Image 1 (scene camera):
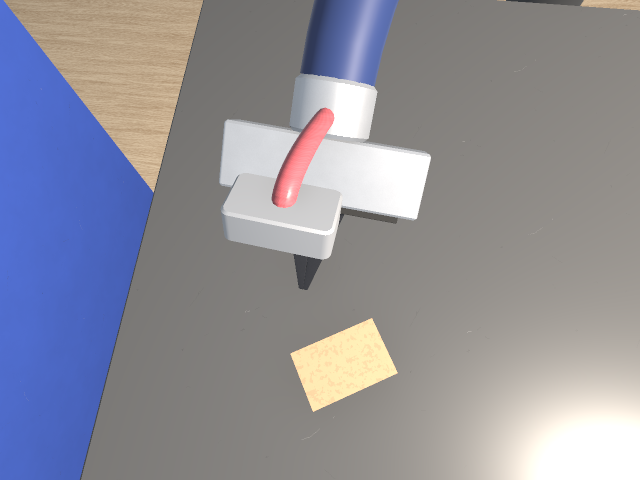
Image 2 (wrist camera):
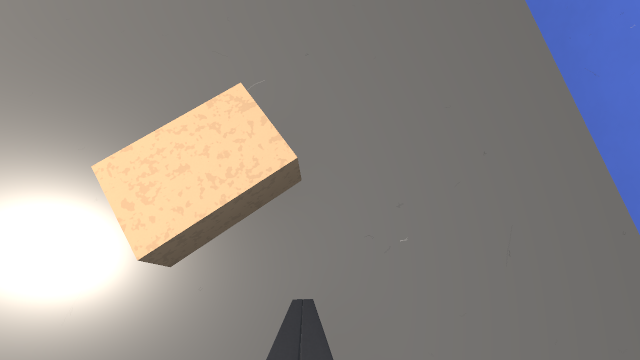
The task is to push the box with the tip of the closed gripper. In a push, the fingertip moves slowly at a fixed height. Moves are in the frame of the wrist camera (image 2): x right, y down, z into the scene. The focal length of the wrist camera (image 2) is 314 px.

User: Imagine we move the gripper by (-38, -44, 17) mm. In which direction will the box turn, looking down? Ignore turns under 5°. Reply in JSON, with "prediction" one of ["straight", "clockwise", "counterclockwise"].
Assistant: {"prediction": "straight"}

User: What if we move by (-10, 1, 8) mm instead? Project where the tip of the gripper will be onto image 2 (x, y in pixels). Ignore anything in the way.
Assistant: (280, 300)

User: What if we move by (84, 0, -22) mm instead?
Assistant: (558, 333)
